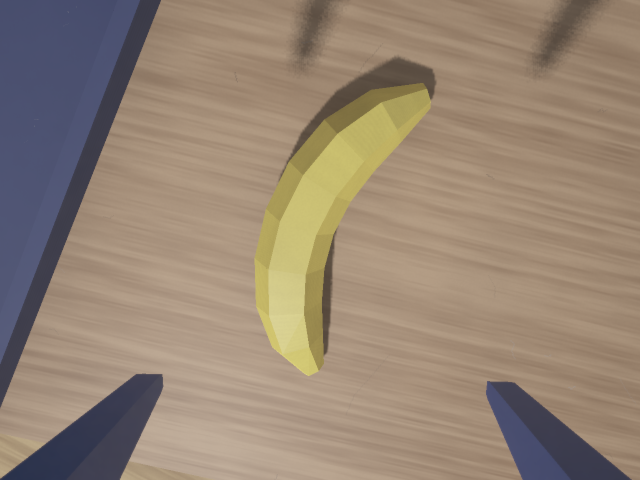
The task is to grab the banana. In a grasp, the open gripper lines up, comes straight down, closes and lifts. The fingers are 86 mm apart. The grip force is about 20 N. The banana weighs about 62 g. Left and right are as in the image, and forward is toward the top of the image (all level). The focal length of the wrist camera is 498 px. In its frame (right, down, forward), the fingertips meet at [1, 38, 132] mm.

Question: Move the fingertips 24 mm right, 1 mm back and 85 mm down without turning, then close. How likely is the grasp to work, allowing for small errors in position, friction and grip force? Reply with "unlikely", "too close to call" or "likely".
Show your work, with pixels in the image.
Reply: Open fingertips: [282, 281] and [482, 284]
Their height above the table: 15 mm
Way in: a finger hits the banana at [280, 285].
Answer: unlikely

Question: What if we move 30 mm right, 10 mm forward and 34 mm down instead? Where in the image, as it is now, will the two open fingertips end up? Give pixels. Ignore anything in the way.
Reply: [286, 300] and [550, 305]

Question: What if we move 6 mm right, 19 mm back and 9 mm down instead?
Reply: [197, 424] and [492, 431]
